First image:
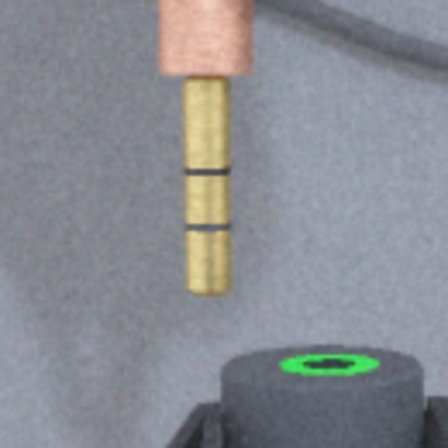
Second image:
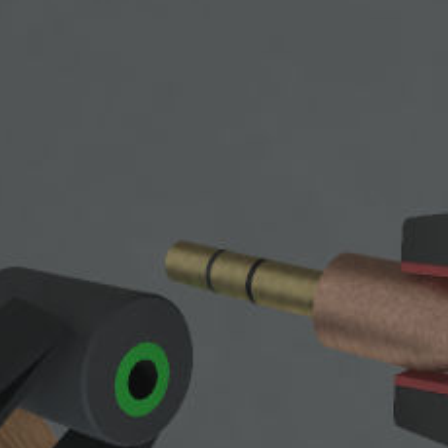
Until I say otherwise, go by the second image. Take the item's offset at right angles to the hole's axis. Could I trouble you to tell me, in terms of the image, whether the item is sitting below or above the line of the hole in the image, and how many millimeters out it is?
Above, 19.3 mm

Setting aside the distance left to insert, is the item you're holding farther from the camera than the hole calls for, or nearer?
Nearer

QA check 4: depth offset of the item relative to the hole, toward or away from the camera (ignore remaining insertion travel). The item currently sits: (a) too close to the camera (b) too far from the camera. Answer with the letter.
a

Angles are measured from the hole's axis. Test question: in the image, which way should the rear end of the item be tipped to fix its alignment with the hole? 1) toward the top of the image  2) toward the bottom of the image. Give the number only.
1
